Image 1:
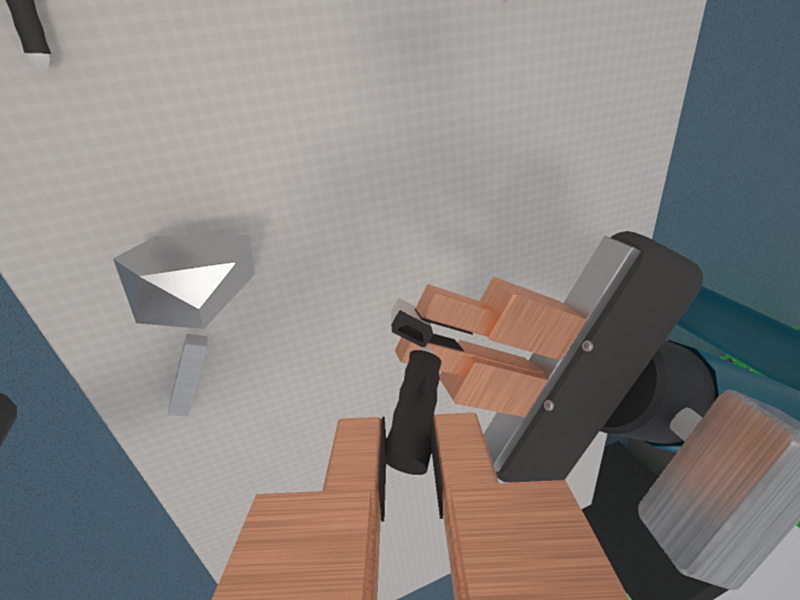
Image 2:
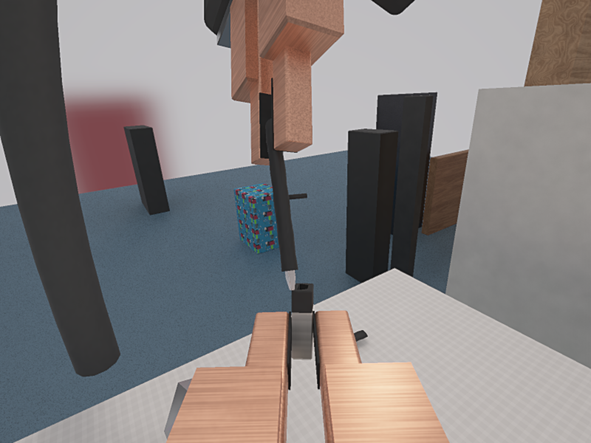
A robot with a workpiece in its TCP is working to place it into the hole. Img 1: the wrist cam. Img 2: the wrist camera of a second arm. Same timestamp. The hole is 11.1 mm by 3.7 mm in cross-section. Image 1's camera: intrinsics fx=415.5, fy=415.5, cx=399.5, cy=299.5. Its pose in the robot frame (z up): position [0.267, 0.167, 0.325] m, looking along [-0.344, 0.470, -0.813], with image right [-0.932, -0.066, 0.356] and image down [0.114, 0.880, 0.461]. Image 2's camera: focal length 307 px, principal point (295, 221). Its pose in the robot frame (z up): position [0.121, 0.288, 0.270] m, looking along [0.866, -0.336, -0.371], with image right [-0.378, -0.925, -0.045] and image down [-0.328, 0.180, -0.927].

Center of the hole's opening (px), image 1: (412, 332)
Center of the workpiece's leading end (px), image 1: (427, 349)
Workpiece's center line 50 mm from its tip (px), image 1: (410, 436)
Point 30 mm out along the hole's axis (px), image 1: (417, 370)
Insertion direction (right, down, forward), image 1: [-0.03, -0.31, 0.95]
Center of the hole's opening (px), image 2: (303, 286)
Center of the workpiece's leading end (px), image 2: (292, 289)
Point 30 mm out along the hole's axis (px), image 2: (302, 205)
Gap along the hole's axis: 1 mm
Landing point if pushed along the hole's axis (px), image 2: (292, 291)
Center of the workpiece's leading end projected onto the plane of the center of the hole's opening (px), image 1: (426, 349)
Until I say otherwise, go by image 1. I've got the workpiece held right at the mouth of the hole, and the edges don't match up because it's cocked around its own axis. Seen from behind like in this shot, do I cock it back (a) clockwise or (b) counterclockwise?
a
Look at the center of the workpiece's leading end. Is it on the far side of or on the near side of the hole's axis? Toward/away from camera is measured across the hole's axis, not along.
Far side
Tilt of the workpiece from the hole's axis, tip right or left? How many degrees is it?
Right, 10 degrees
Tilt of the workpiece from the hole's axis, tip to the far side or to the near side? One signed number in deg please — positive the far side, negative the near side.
-1
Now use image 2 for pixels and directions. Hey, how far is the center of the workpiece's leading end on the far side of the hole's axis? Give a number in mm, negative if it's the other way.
-8
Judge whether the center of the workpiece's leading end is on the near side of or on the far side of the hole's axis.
Near side
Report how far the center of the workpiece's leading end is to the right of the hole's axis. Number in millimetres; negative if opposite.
-4
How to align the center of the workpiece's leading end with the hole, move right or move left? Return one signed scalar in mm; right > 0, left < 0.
4
